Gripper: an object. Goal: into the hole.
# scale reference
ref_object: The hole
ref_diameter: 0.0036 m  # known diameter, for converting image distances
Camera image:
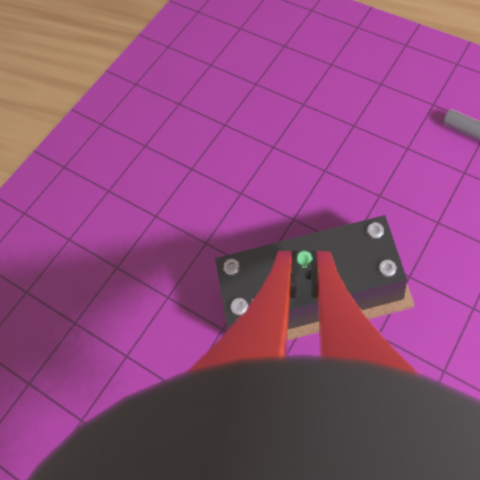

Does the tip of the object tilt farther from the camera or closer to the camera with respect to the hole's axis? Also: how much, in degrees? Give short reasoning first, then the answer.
If it were straight, the object would be seen about 23° from end-on
It's seen about 3° from end-on
Its top leans 23 - 3 = 20° closer to the camera, so its tip points farther from the camera
=> Farther, 20°
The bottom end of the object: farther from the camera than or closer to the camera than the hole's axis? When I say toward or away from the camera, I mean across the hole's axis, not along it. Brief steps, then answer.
Tip at (304, 263), hole at (309, 275)
Gap along the axis ≈ 3.2 mm
Pushed straight in, it lands at (304, 266)
Its miss has a component of 9.4 px farther from the camera
Scale that way ≈ 2.62 px/mm
Offset = 9.4 / 2.62 = 3.6 mm
=> Farther
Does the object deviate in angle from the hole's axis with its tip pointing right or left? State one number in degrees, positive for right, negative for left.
-1
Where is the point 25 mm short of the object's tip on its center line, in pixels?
(304, 258)
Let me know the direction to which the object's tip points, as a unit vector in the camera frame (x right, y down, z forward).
[-0.01, 0.18, 0.98]
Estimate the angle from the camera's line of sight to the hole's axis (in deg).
22°
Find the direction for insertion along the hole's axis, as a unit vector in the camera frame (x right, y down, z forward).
[0.08, 0.49, 0.87]
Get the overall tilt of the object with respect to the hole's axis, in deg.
20°
